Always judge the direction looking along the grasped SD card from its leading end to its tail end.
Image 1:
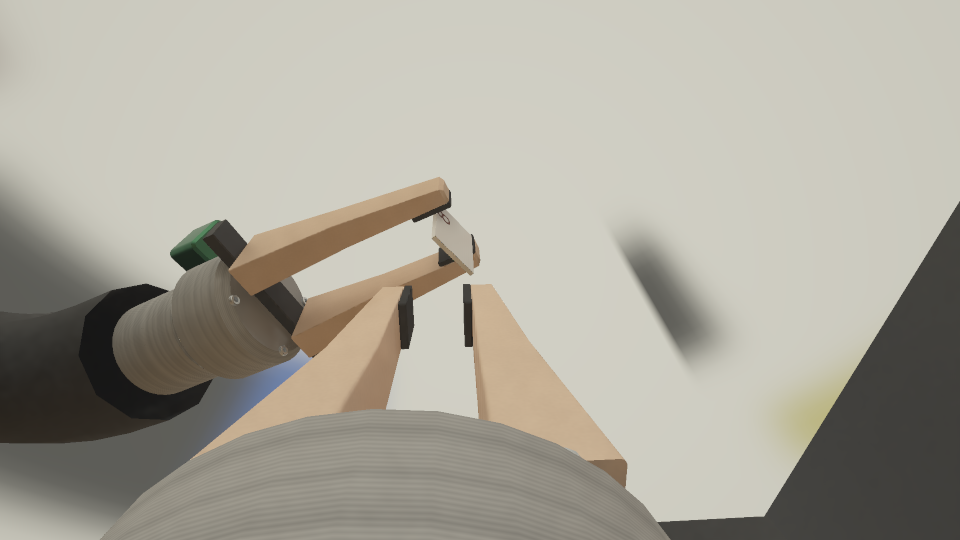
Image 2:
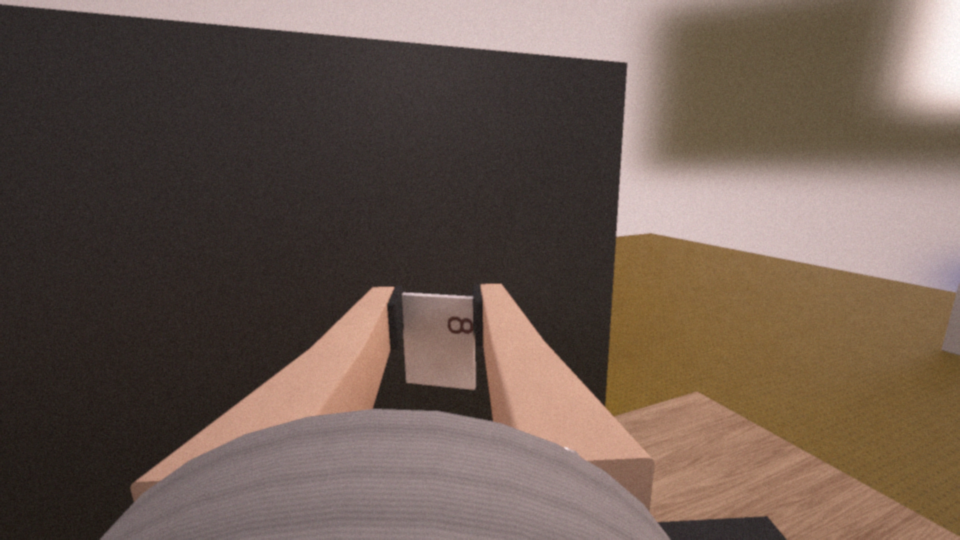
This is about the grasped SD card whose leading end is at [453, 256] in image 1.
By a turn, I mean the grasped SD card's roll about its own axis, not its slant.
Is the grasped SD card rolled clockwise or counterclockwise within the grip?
Counterclockwise
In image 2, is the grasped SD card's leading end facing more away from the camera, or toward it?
Away
